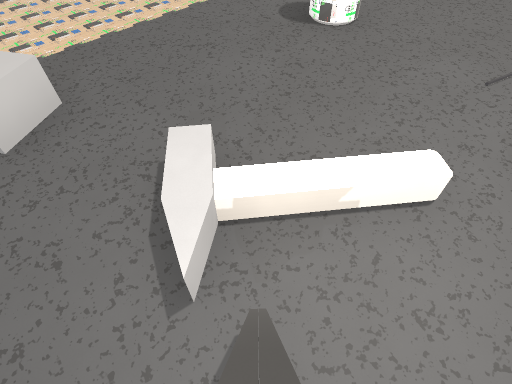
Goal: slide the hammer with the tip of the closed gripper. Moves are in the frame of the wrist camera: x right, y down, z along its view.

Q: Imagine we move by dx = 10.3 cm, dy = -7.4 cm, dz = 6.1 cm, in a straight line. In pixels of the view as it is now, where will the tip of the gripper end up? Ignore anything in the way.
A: (408, 171)

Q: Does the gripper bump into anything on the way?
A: Yes
